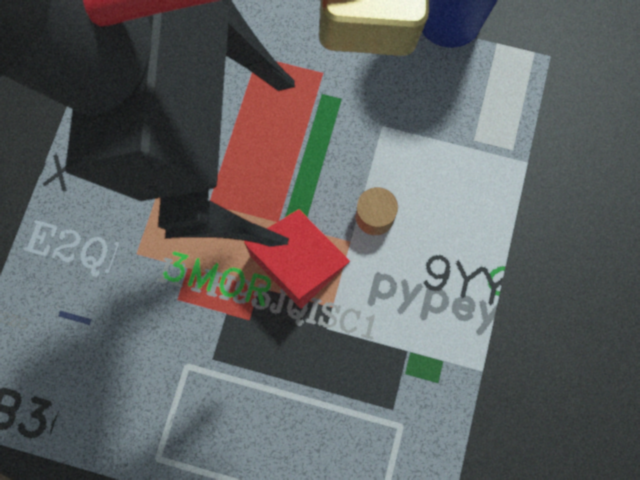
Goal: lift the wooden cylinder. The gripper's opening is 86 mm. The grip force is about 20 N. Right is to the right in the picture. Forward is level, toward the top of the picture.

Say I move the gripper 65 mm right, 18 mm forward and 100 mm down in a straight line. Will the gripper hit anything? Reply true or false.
false
